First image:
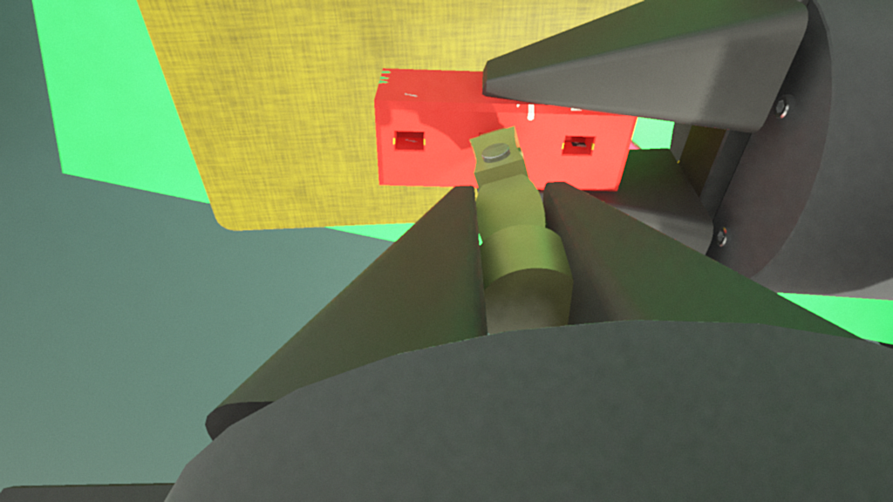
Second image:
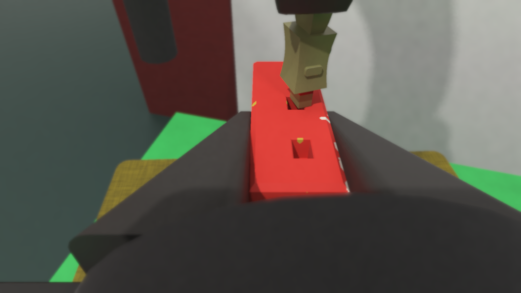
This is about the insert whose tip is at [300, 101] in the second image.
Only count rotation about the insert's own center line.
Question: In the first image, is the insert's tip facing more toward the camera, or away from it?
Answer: away
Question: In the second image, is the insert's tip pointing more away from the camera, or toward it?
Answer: away
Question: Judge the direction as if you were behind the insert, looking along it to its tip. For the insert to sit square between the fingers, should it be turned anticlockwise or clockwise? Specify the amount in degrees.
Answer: clockwise, 15°
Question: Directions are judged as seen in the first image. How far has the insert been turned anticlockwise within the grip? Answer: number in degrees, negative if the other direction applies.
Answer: 15
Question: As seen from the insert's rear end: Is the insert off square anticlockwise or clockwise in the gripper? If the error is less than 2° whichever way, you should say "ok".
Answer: anticlockwise
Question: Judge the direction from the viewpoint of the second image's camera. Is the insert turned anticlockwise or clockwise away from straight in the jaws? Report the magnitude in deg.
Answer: anticlockwise, 15°
